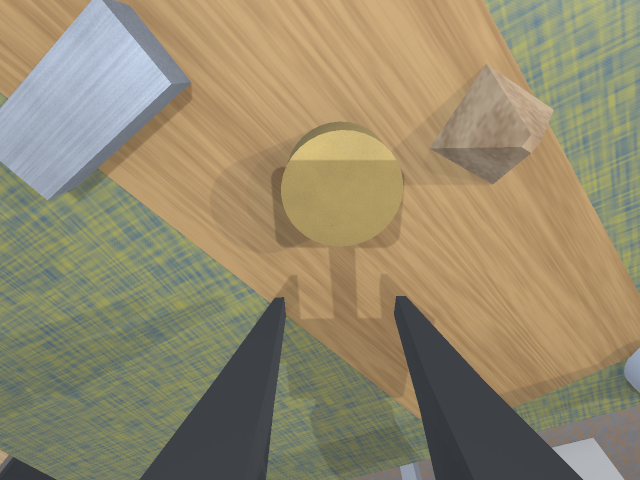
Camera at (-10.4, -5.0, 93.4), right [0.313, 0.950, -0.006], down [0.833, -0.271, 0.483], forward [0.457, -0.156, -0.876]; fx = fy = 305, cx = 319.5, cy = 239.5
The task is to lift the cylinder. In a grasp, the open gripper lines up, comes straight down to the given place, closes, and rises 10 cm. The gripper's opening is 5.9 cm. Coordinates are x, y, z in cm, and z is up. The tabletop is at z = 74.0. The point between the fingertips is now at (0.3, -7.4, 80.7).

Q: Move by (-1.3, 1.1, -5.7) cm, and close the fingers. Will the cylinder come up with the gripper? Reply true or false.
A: false

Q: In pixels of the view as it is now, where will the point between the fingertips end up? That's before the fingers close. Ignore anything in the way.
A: (346, 230)

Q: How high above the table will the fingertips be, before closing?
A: 1.0 cm
